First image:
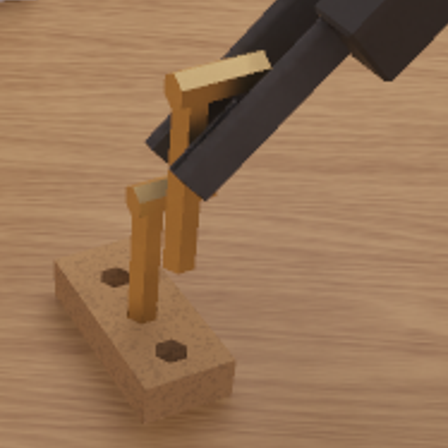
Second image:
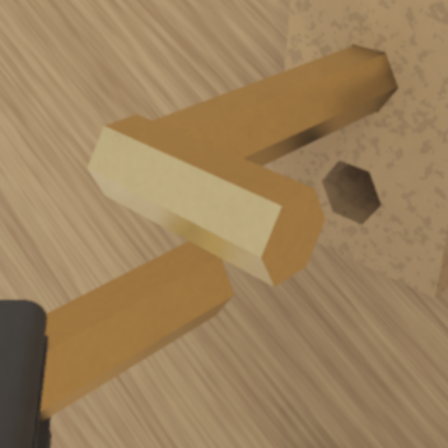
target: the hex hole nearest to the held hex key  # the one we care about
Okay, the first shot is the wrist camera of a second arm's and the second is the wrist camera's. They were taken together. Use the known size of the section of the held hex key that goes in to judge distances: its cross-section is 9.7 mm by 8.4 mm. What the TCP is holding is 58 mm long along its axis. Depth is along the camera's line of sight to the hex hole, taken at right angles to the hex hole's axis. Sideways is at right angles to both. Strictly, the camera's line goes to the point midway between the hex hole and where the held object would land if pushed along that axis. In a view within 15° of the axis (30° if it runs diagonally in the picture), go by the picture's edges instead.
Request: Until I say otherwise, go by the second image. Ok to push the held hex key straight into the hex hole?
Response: Yes. It's lined up and straight, so guide it straight in.
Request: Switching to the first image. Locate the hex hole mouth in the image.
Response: (171, 351)
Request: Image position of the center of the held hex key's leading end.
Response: (178, 264)
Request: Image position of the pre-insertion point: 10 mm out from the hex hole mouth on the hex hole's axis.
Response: (173, 325)
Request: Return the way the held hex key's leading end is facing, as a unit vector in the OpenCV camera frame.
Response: [0.04, 0.72, 0.69]
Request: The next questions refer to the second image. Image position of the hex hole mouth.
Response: (350, 192)
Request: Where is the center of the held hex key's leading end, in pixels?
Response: (206, 275)
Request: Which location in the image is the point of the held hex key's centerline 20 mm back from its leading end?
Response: (81, 346)
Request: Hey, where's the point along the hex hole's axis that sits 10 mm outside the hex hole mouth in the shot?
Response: (310, 215)
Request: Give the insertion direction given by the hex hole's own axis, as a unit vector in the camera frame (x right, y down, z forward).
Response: [0.75, -0.26, 0.61]
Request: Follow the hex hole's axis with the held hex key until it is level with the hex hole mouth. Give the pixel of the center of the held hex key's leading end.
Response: (351, 192)
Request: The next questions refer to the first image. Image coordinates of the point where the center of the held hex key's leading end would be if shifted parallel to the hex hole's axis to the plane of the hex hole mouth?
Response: (171, 350)
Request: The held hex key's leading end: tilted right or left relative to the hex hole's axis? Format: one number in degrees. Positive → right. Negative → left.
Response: 0.4
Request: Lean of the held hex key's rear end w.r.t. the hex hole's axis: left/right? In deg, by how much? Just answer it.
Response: left, 0.4°
